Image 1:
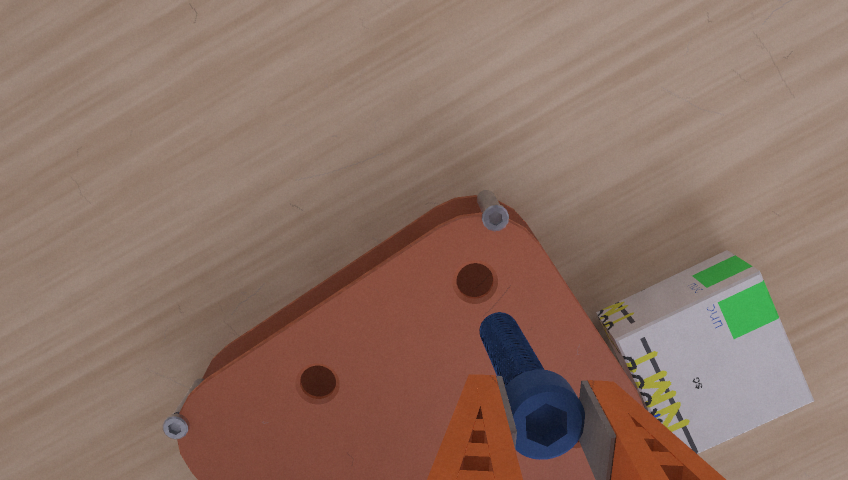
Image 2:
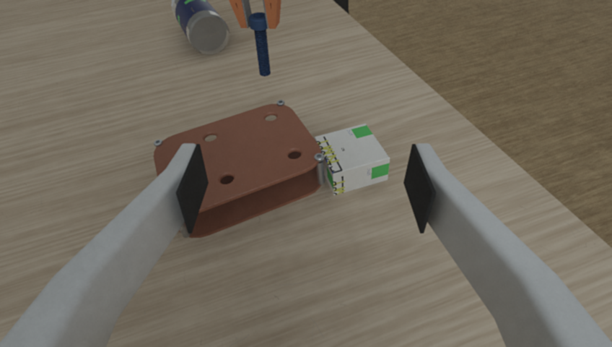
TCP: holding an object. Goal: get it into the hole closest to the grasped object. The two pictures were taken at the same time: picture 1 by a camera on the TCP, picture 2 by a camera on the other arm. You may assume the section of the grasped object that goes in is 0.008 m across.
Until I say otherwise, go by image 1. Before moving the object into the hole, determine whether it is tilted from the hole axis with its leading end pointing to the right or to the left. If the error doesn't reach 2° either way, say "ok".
Left
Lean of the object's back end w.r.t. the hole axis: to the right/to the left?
Right
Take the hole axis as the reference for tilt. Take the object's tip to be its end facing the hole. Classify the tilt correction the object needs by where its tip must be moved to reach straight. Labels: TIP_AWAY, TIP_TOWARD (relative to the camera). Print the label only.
TIP_AWAY
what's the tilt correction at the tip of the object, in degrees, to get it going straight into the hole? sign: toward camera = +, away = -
-1.7°
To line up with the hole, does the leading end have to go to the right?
No
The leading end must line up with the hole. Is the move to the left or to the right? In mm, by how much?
2.0 mm left
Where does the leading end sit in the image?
(498, 330)
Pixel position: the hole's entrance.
(475, 282)
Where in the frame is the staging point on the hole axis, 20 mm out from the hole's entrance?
(482, 308)
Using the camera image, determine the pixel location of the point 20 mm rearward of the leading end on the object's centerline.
(519, 371)
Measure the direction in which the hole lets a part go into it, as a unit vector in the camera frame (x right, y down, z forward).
[-0.02, -0.24, 0.97]
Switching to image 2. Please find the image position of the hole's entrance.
(270, 116)
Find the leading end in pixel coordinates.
(265, 73)
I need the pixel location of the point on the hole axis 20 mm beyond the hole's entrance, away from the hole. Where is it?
(266, 93)
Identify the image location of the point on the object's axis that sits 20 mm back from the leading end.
(262, 46)
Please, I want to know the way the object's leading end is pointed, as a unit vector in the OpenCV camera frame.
[0.01, 0.68, 0.73]
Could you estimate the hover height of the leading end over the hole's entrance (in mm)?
36.0
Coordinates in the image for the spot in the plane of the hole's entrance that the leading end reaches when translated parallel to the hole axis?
(273, 115)
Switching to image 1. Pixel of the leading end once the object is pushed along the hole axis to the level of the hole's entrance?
(482, 278)
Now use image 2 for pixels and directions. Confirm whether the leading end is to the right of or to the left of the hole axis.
Right
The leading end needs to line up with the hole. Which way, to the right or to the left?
Left
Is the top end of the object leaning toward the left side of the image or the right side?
Right side
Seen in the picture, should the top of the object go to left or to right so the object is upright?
left
